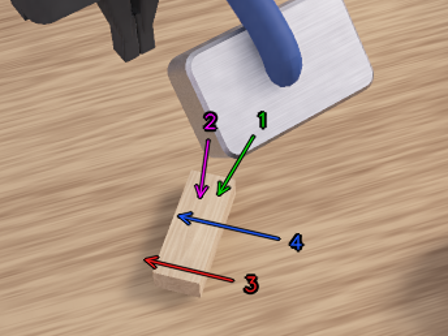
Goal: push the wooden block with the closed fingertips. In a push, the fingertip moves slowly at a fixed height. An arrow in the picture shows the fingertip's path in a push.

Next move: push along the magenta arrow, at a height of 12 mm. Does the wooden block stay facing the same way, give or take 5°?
Yes.
